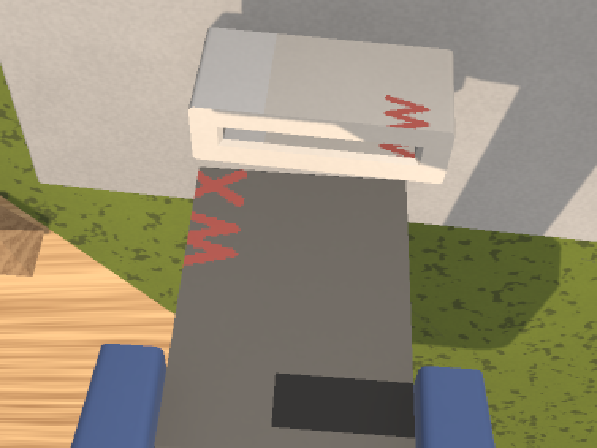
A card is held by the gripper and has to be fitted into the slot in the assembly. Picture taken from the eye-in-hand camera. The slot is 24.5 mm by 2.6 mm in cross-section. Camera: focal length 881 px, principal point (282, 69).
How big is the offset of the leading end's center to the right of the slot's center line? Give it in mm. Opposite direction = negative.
-2

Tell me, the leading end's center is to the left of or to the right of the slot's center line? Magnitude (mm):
2 mm left

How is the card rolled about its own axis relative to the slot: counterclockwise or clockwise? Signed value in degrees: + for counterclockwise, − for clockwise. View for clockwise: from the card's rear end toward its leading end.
0

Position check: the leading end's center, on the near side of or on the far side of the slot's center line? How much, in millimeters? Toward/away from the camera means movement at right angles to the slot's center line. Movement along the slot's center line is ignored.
4 mm to the near side

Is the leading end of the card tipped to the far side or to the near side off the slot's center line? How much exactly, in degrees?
1° to the far side

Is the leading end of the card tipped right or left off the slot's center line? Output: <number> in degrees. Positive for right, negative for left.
-3

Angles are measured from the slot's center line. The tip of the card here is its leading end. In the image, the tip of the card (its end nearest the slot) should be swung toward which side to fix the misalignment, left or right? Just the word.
right

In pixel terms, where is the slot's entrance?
(318, 146)

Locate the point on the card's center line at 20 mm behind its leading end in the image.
(291, 339)

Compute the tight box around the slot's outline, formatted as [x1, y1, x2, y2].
[222, 130, 417, 162]

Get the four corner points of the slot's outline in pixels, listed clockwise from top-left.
(222, 130), (417, 150), (414, 162), (222, 142)

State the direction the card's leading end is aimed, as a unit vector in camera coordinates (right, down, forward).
[0.07, -0.73, 0.68]

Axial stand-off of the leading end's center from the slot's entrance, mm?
8 mm

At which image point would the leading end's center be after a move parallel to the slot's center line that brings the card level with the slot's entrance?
(308, 126)

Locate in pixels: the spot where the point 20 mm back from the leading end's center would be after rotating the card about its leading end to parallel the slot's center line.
(282, 339)
